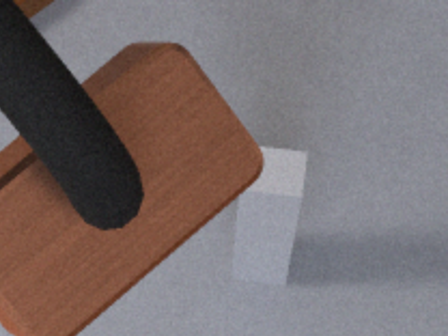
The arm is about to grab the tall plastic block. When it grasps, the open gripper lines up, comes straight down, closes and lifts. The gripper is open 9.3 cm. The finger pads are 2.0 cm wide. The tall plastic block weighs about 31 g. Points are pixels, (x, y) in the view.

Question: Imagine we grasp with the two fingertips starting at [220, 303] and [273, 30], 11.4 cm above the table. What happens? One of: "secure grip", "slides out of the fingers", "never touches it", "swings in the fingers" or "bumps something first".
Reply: never touches it
